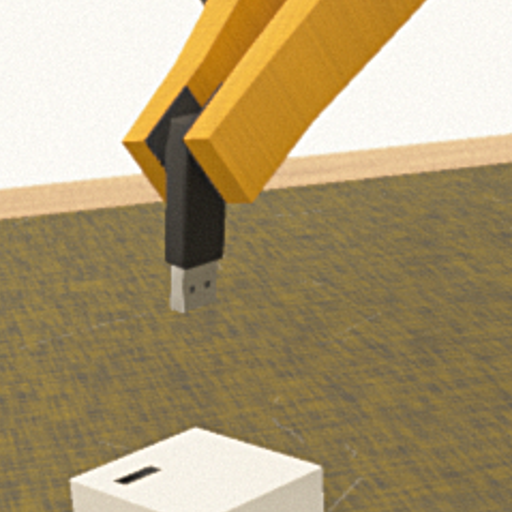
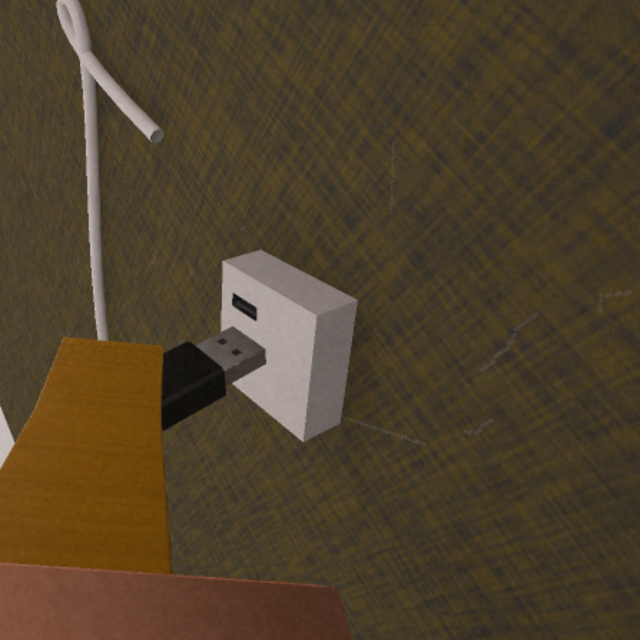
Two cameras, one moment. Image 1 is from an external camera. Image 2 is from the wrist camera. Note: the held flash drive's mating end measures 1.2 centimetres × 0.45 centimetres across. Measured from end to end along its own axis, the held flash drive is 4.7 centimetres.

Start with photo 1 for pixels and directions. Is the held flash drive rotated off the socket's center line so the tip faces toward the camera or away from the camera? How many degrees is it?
Away, 6 degrees

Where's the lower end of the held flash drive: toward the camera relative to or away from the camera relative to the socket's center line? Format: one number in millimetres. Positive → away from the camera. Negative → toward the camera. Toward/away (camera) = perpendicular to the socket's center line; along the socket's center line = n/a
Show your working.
Photo 1: tip at [193, 305], socket at [137, 475]
Photo 2: tip at [249, 344], socket at [244, 306]
Let g be the gap along the axis, d the offset away from photo 1's camera, and s the offset to the right in photo 1
s ≈ 17.4 mm
In photo 1 it looks 41.4 mm out along the axis: 0.93 g + 0.38 d - 0.01 s = 41.4
In photo 2 it looks 1.7 mm out along the axis: 0.83 g - 0.54 d - 0.12 s = 1.7
Solving: g = 29.2 mm, d = 37.9 mm
Answer: 37.9

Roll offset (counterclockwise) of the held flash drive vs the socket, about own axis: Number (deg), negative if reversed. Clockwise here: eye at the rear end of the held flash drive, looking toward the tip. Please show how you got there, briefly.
Across its tip, its midline runs from [176, 311] to [210, 299]
Matched to the socket, that would run from [176, 311] to [210, 299]
So it's rolled about 0°
Answer: 0

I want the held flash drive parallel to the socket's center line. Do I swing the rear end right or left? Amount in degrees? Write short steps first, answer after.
Tip at [193, 305]
30 mm back along its center line: [196, 189]
If it were straight, that would be at [183, 185]
The difference has a component of 12.0 px right
At about 4.1 px/mm, that's 12.0 / 4.1 = 2.9 mm
Its rear end leans asin(2.9 / 30) = 6° that way, so its tip points left
Answer: Left, 6 degrees
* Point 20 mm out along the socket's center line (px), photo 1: [129, 396]
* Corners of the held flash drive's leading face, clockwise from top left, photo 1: [170, 308], [204, 296], [216, 302], [182, 313]
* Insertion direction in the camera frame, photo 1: [0.05, 0.87, 0.48]
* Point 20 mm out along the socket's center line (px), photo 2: [191, 324]
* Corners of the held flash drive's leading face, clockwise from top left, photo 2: [233, 325], [266, 348], [267, 364], [234, 340]
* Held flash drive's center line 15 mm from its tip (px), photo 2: [196, 372]
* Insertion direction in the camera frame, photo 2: [0.84, -0.25, 0.48]
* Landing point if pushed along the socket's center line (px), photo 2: [340, 309]
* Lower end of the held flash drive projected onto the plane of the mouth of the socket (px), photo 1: [202, 414]
